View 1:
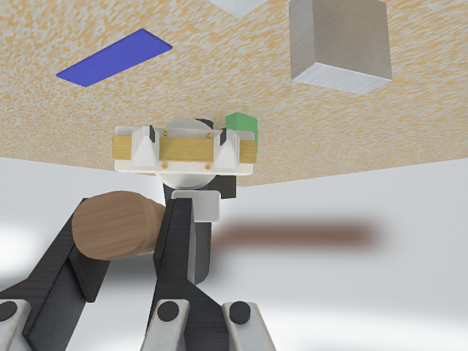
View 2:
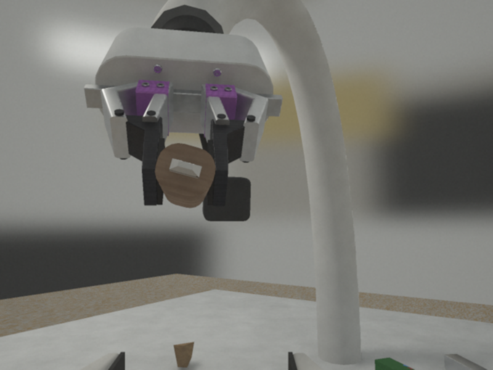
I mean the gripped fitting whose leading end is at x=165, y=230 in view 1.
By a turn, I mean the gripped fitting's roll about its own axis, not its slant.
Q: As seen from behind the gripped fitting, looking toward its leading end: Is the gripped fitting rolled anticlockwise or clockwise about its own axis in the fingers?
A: Anticlockwise
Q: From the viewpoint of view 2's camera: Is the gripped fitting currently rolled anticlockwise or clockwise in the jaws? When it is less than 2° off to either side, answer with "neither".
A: Clockwise
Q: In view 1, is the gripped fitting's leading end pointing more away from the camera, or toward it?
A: Away
